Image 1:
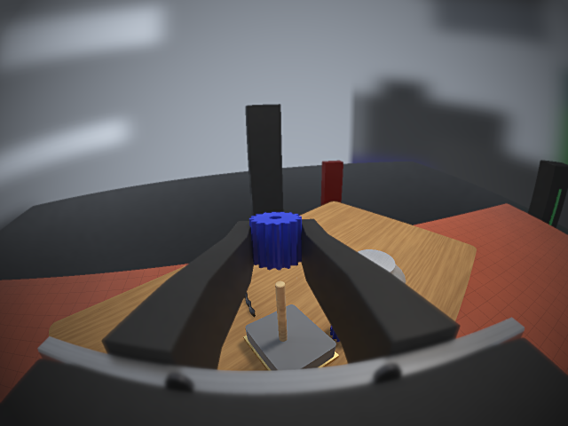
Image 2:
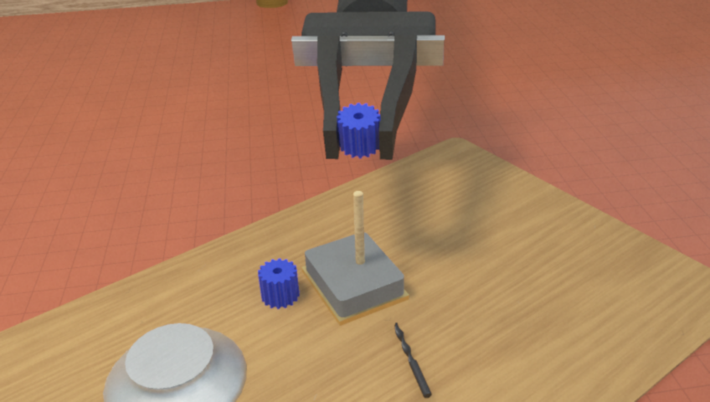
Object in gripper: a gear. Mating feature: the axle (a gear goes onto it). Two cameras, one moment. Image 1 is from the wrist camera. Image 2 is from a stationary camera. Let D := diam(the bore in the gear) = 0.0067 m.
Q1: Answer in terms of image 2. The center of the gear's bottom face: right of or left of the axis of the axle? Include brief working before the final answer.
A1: Leading end at (360, 144), axle at (358, 193)
Gap along the axis ≈ 28.1 mm
Pushed straight on, it lands at (361, 181)
Its miss has a component of 3.4 px right
Scale that way ≈ 1.52 px/mm
Offset = 3.4 / 1.52 = 2.2 mm
=> right
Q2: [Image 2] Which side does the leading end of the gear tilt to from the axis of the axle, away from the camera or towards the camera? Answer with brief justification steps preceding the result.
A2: Leading end at (360, 144)
20 mm back along its center line: (358, 120)
If it were straight, that would be at (359, 116)
The difference has a component of 2.8 px towards the camera
At about 0.74 px/mm, that's 2.8 / 0.74 = 3.8 mm
Its top leans asin(3.8 / 20) = 11° that way, so its leading end points away from the camera
=> away
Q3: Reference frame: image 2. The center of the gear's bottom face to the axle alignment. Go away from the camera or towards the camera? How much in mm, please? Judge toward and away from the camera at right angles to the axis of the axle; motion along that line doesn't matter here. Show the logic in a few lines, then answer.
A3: Image 2: leading end at (360, 144), axle at (358, 193)
Image 1: leading end at (277, 259), axle at (280, 283)
Let g be the gap along the axis, d the offset away from image 2's camera, and s the offset to the right in image 2
s ≈ 2.2 mm
In image 2 it looks 30.9 mm out along the axis: 0.83 g + 0.55 d = 30.9
In image 1 it looks 13.0 mm out along the axis: 0.77 g - 0.63 d - 0.06 s = 13.0
Solving: g = 28.2 mm, d = 13.6 mm
=> towards, 13.6 mm
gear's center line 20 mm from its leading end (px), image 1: (275, 223)
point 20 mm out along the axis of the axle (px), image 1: (278, 258)
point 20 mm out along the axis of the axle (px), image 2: (357, 166)
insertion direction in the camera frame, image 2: [0.03, 0.82, 0.57]
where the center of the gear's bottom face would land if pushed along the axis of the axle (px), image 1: (279, 298)
